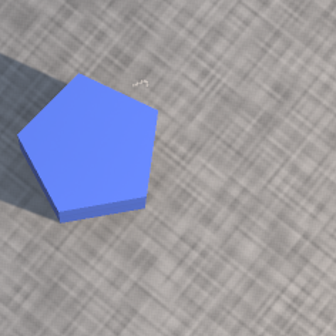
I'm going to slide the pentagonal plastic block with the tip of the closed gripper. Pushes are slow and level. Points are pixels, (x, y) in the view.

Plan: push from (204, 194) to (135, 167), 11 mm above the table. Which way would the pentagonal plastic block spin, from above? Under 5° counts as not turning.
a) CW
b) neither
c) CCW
b
